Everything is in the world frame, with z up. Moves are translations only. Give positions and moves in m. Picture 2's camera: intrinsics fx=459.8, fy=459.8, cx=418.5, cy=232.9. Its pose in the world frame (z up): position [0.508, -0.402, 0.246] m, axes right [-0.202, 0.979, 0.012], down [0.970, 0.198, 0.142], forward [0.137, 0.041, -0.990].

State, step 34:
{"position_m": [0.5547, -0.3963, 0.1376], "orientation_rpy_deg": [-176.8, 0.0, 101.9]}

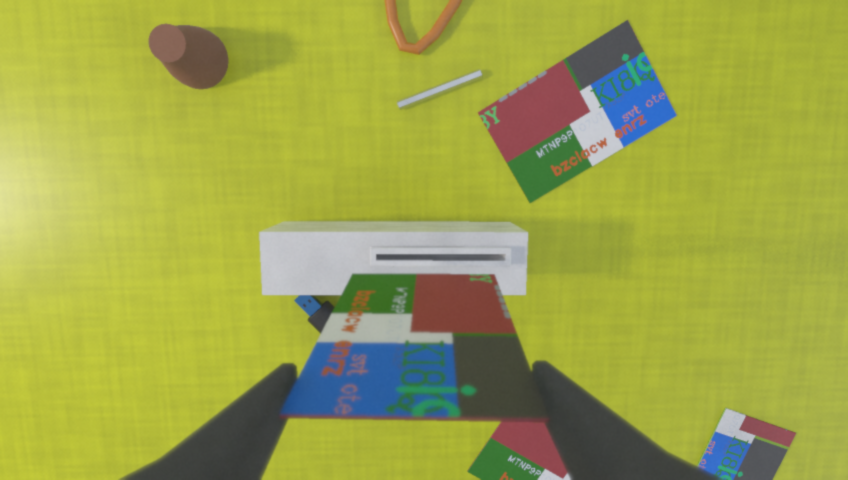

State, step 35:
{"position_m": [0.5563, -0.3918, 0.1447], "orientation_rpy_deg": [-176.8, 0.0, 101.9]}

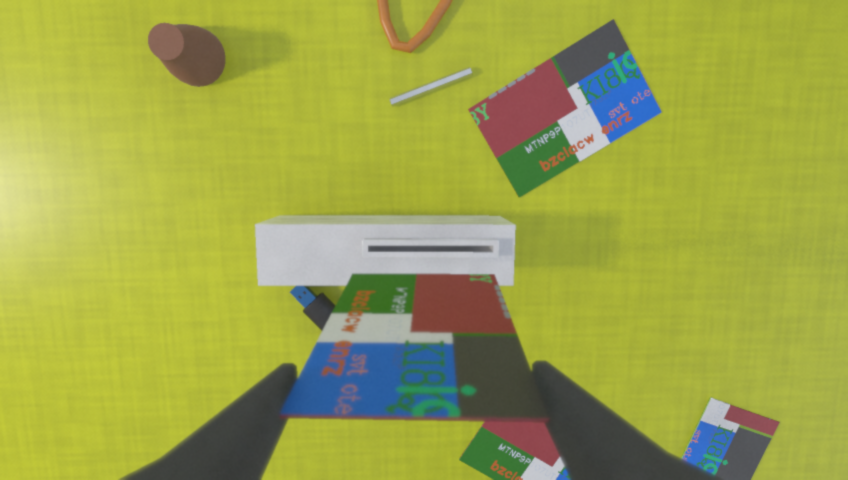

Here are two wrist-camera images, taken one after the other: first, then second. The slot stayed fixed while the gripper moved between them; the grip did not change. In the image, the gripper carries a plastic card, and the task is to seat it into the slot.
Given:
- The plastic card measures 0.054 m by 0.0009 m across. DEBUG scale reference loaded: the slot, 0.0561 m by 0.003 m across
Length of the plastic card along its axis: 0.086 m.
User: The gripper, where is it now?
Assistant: [0.5563, -0.3918, 0.1447]
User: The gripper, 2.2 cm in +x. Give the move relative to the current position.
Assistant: [0.0220, 0.0000, 0.0000]
